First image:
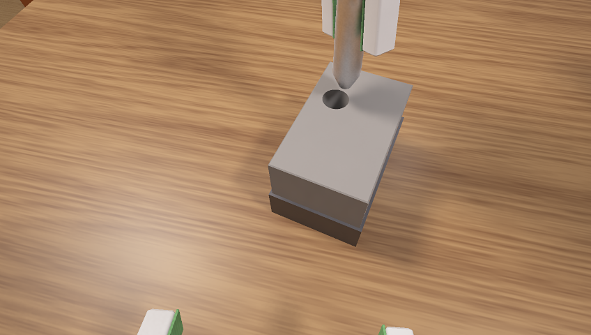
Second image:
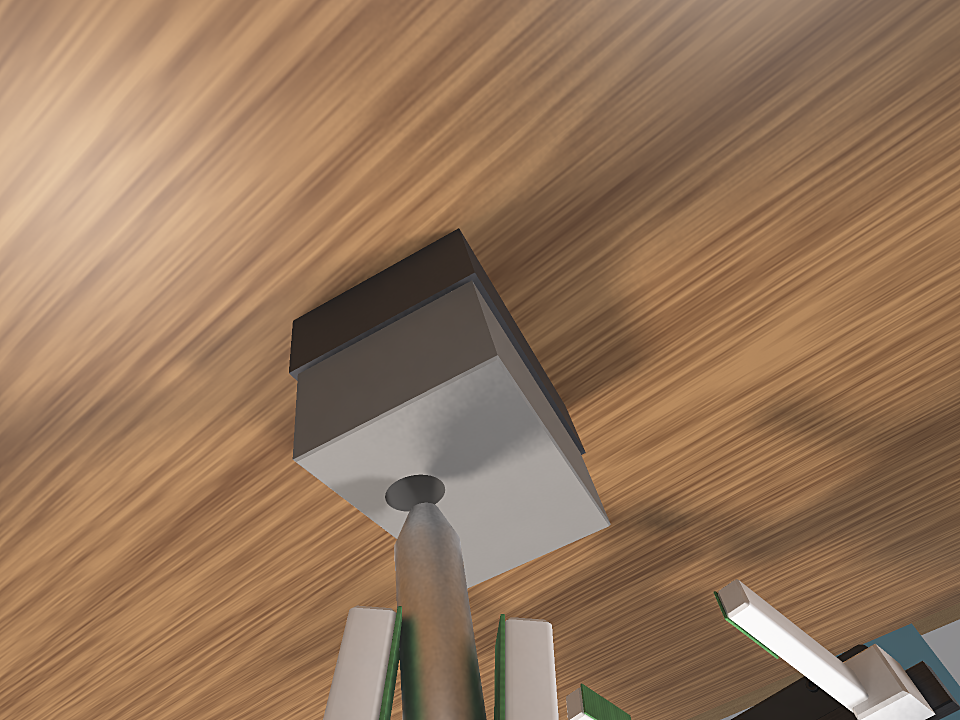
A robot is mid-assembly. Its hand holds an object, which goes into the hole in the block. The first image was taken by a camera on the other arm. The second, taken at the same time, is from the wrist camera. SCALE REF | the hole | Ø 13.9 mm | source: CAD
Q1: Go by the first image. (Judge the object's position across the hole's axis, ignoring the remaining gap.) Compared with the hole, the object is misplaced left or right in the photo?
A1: Right
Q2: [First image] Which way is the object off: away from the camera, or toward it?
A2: away
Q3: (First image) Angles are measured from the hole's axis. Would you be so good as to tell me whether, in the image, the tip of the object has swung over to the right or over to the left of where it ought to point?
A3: It has swung 2° over to the right.
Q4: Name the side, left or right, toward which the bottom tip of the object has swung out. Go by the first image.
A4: right
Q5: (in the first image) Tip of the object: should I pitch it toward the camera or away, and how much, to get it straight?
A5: Away, 2°
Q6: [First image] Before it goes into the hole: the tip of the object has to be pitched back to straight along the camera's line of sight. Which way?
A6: Away from the lens
